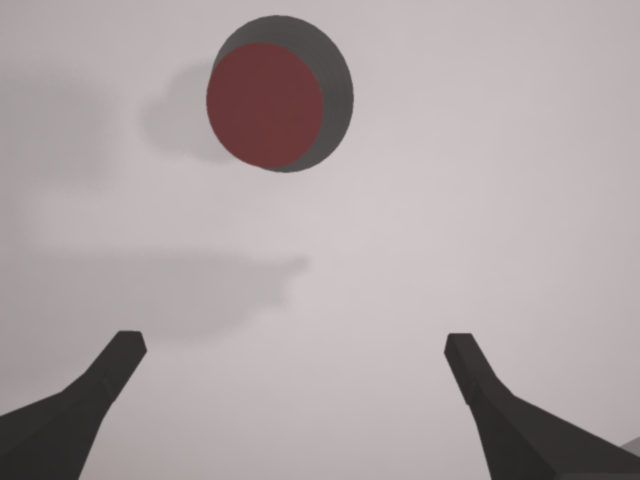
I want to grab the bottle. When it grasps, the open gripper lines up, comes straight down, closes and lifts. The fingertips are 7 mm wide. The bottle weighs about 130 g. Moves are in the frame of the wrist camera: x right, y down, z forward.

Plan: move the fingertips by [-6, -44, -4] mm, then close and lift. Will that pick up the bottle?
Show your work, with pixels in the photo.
Open fingertips: [123, 218] and [433, 219]
Their height above the table: 98 mm
Way in: clear.
Between the pads: nothing. They close 18 mm to the side of it.
Answer: No.

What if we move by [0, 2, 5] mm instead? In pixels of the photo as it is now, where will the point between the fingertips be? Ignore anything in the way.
[295, 344]

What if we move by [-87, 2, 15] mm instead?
[80, 334]

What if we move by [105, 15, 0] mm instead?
[589, 383]
